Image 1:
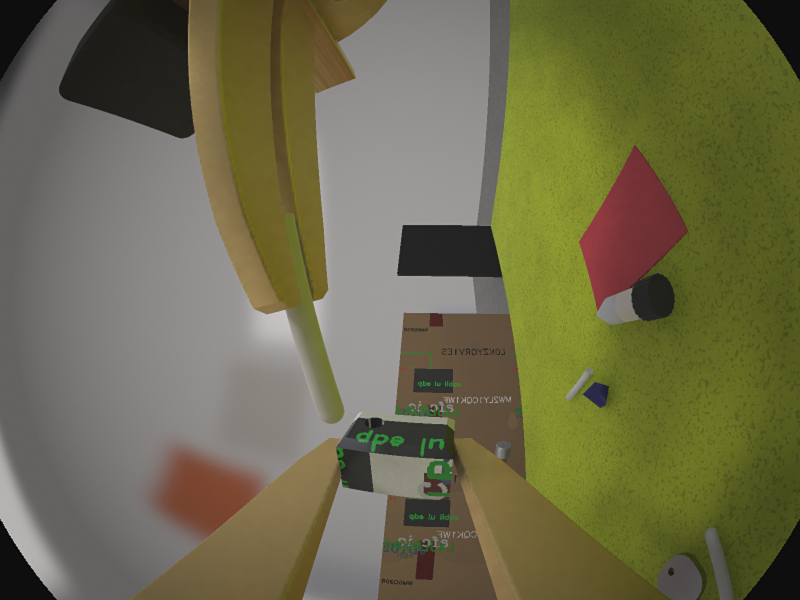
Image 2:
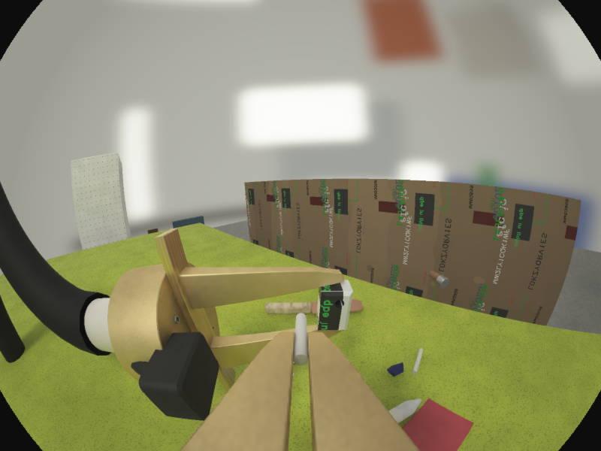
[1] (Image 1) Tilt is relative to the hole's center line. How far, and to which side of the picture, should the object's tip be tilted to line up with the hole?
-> 11° to the left
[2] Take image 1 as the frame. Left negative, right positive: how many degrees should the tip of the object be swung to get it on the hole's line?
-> -11°
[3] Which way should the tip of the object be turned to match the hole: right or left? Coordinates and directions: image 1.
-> Left
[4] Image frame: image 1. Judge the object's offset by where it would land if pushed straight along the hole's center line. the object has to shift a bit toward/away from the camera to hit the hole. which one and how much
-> away, 19.0 mm
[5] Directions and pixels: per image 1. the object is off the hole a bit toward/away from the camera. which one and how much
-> toward, 19.0 mm
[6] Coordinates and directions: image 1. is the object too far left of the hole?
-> yes
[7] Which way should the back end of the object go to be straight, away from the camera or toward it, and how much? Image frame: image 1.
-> Toward the camera, 4 degrees.
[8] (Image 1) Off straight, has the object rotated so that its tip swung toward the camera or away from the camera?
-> Toward the camera
